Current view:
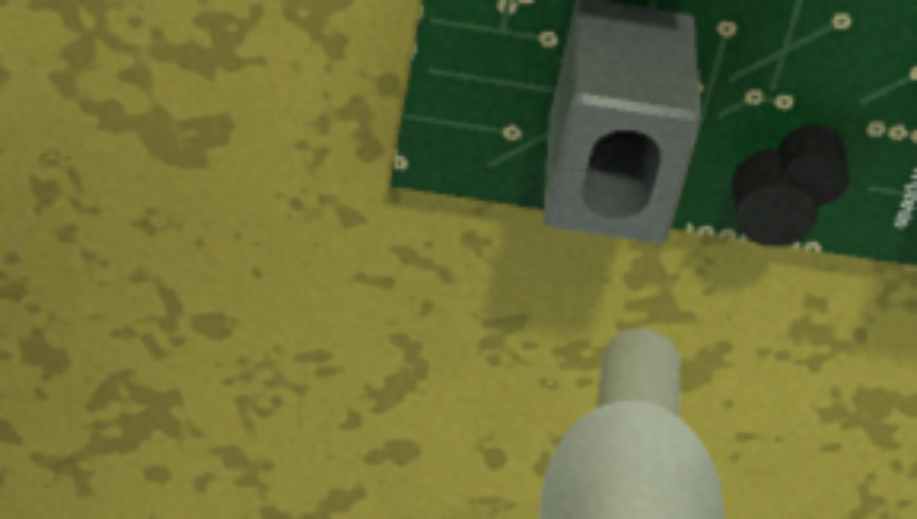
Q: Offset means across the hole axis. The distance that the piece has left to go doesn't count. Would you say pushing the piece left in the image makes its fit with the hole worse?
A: No
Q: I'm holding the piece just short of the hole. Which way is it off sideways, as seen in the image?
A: Right.
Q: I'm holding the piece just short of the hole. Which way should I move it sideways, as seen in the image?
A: Left.
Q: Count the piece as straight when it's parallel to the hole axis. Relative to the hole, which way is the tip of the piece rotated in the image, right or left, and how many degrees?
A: Right, 3 degrees
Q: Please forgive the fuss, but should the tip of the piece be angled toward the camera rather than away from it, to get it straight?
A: Yes
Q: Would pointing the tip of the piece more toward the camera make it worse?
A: No
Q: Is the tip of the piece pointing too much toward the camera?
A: No
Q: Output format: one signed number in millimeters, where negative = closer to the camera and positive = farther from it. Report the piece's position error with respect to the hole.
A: -2
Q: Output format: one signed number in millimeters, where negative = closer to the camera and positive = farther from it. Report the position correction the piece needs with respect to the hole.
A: 2
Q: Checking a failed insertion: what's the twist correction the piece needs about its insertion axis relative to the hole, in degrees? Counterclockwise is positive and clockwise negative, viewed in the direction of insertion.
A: -11°
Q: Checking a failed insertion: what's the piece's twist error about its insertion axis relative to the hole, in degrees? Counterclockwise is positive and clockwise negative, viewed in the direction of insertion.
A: 11°
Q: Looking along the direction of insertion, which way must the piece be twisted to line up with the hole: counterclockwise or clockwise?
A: clockwise
